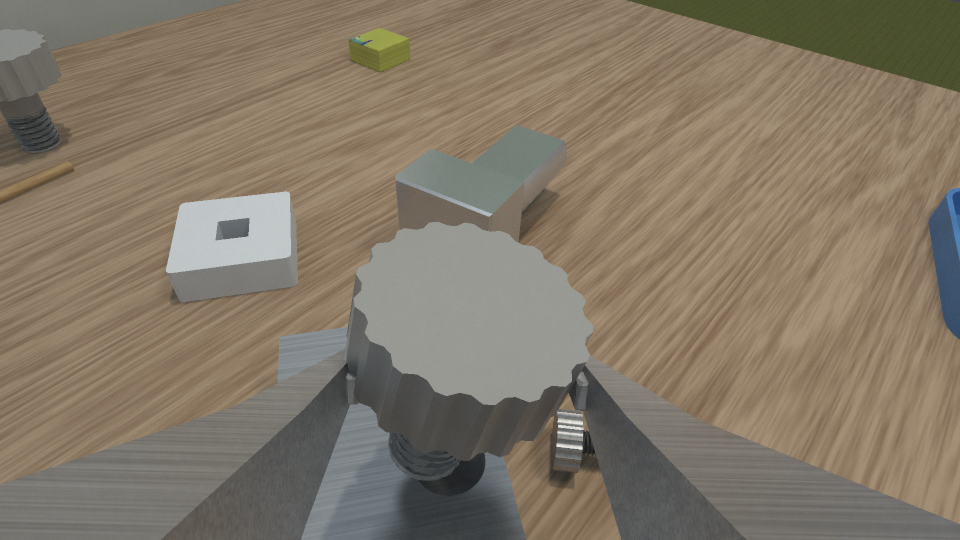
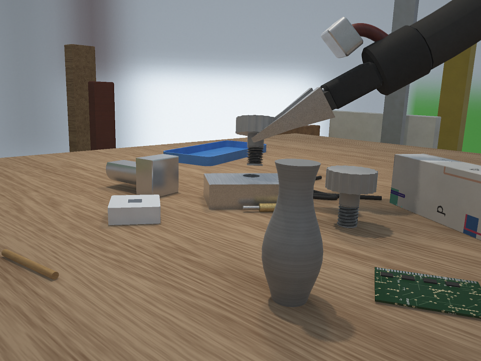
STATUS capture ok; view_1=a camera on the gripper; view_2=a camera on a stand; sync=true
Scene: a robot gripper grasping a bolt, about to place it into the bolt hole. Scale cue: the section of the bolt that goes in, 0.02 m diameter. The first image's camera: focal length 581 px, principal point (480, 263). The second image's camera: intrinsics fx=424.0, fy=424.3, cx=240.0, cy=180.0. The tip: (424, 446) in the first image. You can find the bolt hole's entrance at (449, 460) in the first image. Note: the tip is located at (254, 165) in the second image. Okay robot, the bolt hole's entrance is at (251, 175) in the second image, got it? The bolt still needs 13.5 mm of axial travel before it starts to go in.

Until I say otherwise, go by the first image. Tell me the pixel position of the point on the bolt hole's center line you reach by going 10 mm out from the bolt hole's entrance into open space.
(449, 441)
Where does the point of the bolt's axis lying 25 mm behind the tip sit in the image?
(445, 390)
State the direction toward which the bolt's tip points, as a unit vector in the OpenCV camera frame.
[-0.25, 0.72, 0.65]
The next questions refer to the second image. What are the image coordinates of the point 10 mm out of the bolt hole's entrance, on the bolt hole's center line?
(251, 167)
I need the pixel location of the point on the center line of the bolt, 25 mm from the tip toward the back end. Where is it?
(255, 144)
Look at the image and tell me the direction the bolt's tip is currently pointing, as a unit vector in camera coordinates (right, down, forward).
[-0.04, 1.00, -0.01]
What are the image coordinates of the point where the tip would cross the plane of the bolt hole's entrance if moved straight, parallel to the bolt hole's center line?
(254, 176)
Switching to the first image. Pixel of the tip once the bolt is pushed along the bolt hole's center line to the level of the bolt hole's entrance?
(426, 472)
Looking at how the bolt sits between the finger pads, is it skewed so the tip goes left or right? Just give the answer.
left
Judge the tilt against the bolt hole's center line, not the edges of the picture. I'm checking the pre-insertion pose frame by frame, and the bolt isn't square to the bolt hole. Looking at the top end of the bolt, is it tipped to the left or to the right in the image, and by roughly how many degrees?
To the right, about 12.4°
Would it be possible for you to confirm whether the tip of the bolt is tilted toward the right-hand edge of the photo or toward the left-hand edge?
It is tilted toward the left-hand edge.
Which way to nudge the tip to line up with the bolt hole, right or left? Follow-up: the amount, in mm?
6 mm right
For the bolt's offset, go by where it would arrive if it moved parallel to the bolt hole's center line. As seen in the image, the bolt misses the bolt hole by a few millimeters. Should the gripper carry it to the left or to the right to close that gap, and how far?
To the right, 6 mm
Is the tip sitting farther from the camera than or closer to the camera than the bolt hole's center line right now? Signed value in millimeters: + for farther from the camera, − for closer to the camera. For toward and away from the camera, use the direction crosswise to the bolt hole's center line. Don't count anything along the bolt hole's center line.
-3
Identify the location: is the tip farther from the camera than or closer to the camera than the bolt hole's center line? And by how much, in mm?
3 mm closer
